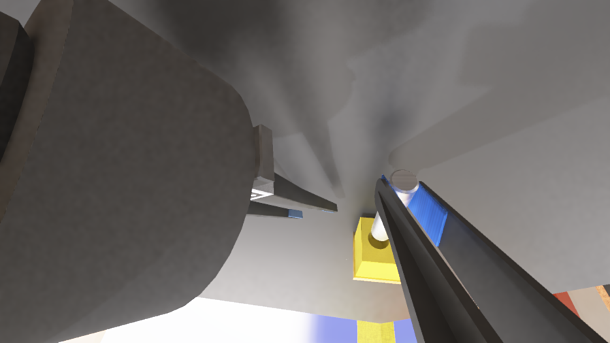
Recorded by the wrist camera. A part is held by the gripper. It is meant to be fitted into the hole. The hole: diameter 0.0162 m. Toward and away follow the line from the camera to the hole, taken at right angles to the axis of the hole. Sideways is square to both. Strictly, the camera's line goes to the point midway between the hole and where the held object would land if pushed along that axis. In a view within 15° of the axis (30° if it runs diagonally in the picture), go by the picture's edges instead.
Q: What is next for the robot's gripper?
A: Swing the part's rear end 4.8 degrees away from the camera, pivoting on its tip. Move the part 2 mm away from the camera. Then guide it straight in.
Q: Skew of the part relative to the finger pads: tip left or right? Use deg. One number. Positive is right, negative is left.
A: 5.4
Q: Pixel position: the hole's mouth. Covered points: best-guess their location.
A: [378, 238]
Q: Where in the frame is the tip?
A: [380, 231]
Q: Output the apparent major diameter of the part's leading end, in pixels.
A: 17 px
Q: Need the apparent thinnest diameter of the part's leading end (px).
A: 15 px
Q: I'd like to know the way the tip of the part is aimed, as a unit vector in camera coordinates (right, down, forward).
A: [0.09, 0.56, 0.83]
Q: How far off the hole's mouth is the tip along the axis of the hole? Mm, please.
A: 15 mm
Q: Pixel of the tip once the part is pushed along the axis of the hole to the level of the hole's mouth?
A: [376, 240]
